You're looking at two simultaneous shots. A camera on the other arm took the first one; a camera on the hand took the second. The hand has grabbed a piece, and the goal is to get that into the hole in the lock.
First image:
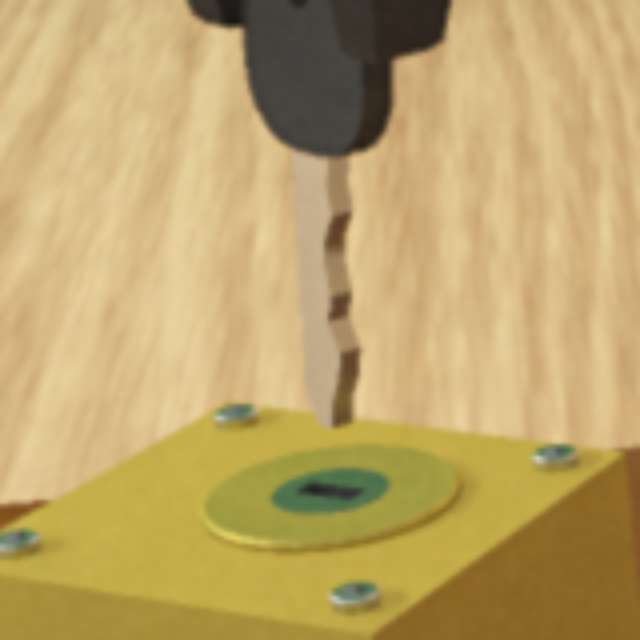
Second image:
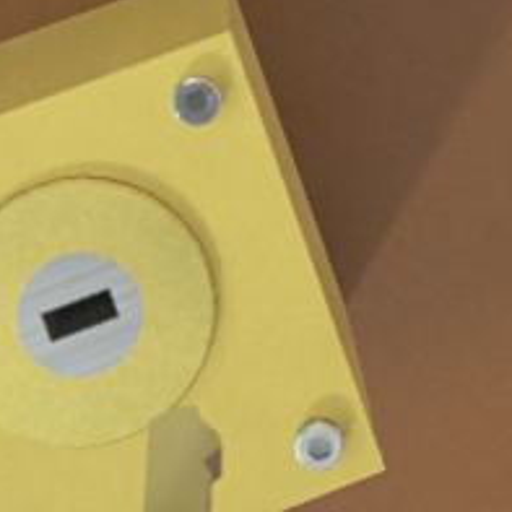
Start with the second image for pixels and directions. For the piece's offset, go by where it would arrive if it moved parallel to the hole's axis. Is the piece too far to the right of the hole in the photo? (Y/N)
Y
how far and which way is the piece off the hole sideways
11 mm right
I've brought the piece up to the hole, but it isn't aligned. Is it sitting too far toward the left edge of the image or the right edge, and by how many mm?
The right edge, 11 mm
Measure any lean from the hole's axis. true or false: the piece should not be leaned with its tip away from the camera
true
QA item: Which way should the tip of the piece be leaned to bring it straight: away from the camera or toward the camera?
The tip should be leaned 4° toward the camera.
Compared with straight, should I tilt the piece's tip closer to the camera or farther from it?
Closer to the camera.
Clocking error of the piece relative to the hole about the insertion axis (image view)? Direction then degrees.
CW 20 deg
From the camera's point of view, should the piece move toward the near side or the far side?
Toward the near side.
